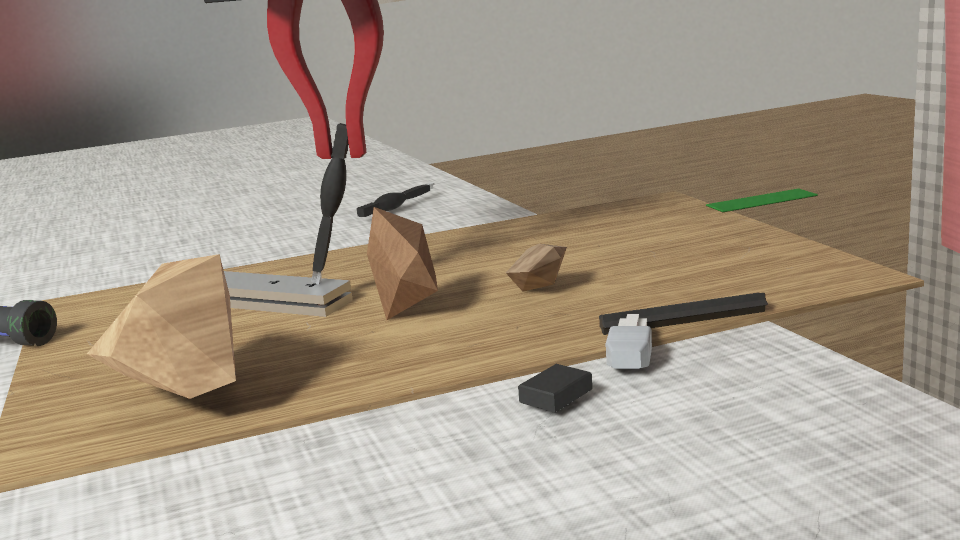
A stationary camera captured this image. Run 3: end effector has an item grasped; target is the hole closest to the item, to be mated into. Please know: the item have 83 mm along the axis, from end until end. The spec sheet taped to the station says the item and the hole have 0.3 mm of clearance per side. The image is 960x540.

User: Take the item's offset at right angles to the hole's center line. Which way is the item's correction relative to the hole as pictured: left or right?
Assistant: Left
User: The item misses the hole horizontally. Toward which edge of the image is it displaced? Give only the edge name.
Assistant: right
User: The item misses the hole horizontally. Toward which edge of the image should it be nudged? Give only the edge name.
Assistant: left
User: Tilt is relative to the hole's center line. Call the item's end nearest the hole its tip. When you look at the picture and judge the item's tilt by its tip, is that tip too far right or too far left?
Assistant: The tip is too far left.
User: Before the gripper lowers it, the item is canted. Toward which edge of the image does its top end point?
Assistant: Right
